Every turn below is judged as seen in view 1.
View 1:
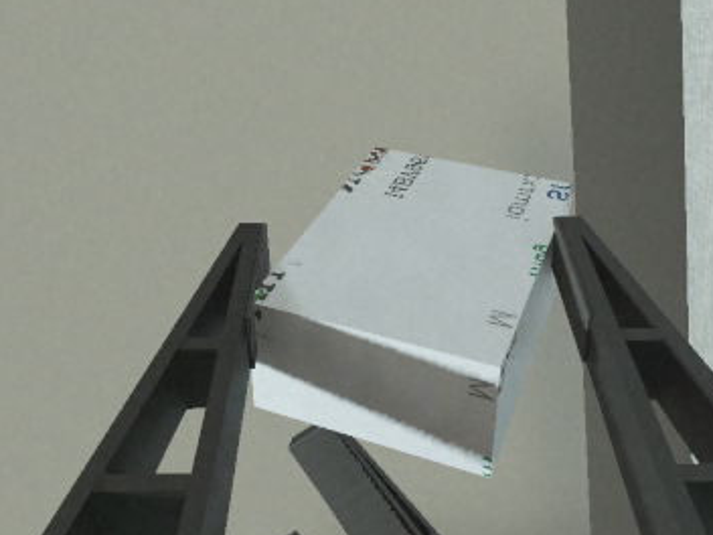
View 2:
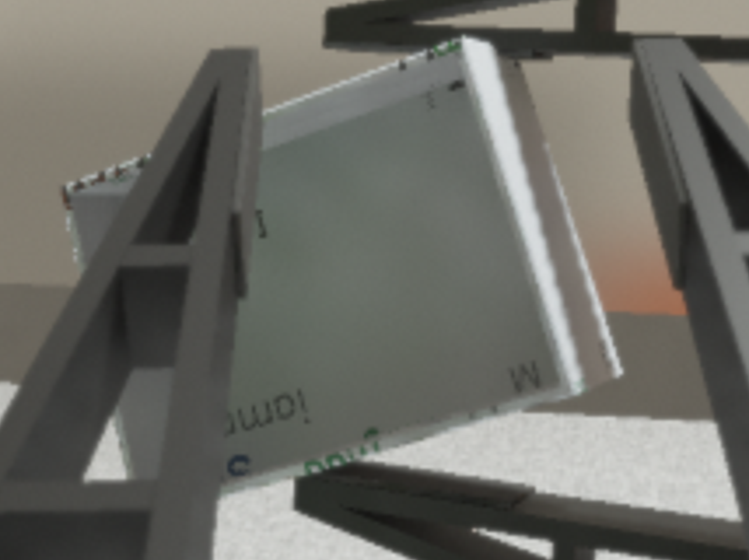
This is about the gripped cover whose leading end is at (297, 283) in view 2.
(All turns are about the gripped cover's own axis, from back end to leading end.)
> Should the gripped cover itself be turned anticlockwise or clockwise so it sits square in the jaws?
Anticlockwise
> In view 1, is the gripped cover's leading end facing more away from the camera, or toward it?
Away
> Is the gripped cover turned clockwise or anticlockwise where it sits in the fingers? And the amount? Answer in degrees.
22.0 deg clockwise
